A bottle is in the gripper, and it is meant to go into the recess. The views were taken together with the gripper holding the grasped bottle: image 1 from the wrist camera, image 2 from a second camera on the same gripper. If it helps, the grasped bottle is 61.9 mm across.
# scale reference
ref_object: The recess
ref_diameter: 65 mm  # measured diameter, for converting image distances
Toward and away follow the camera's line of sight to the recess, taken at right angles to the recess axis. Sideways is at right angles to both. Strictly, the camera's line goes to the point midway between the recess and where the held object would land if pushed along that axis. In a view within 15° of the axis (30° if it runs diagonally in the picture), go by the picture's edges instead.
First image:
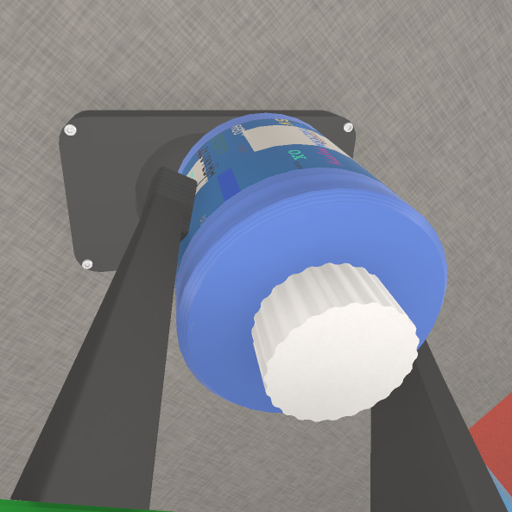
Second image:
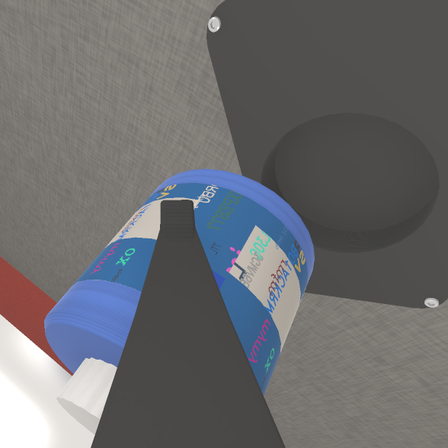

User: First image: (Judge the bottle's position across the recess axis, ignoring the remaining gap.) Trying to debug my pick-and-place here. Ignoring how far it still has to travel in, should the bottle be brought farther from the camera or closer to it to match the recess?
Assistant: Farther
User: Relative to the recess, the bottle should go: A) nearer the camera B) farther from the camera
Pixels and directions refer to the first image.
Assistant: B
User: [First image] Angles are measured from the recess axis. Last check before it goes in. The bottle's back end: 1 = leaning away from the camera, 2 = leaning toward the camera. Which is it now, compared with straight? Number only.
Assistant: 1
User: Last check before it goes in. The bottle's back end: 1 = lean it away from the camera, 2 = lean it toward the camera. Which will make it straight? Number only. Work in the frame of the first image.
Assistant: 2
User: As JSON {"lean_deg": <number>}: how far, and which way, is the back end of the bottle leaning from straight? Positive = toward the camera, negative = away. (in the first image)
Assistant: {"lean_deg": -2}
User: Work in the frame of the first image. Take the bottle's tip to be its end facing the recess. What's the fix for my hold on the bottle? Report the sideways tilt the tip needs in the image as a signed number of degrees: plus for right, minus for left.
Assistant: -4°
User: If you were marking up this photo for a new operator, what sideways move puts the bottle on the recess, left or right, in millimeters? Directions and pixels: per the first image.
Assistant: Left, 21.4 mm
